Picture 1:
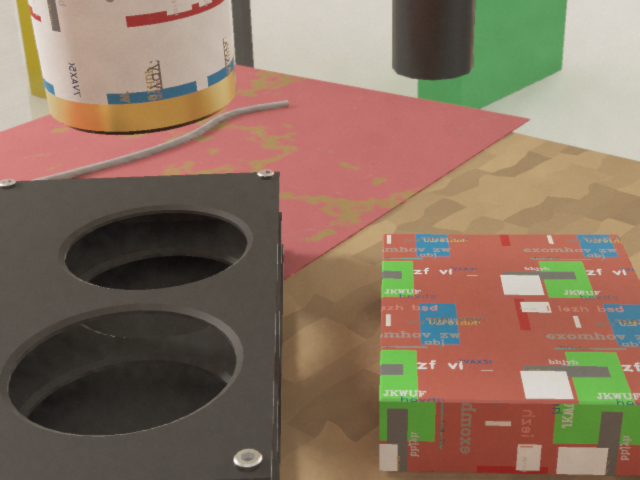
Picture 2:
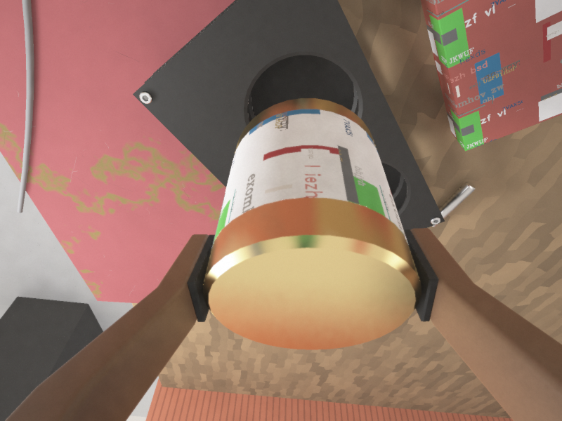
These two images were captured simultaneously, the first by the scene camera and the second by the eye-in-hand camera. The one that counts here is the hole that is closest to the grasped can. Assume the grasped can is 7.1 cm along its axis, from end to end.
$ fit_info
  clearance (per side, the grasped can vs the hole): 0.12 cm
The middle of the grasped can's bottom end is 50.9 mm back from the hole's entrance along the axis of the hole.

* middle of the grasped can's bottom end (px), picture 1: [144, 101]
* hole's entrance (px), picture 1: [156, 243]
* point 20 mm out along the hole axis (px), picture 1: [150, 190]
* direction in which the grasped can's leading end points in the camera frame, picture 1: [0.05, 0.88, 0.47]
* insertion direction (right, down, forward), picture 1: [0.03, 0.90, 0.44]
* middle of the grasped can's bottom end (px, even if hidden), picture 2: [304, 161]
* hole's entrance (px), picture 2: [302, 114]
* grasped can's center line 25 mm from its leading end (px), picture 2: [305, 200]
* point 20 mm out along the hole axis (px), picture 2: [303, 131]
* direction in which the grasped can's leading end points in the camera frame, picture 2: [0.04, -0.70, 0.71]
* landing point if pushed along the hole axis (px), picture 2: [302, 111]
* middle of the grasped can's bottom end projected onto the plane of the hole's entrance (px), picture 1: [160, 241]

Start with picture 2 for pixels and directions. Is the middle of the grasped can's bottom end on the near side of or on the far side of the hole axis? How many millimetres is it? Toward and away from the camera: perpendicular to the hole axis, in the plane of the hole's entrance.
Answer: 1.9 mm to the near side

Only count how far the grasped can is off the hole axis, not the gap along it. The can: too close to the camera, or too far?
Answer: Too close

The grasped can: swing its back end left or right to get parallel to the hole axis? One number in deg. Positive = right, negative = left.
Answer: 0

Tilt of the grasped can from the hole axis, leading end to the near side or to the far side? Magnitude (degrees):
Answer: 3° to the near side

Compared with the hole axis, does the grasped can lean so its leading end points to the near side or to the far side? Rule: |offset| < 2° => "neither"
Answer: near side

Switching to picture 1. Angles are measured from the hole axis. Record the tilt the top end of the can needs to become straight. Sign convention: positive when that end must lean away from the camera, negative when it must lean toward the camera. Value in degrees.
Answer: 2°

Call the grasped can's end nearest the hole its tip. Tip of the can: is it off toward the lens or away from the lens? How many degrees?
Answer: Away from the lens, 2°
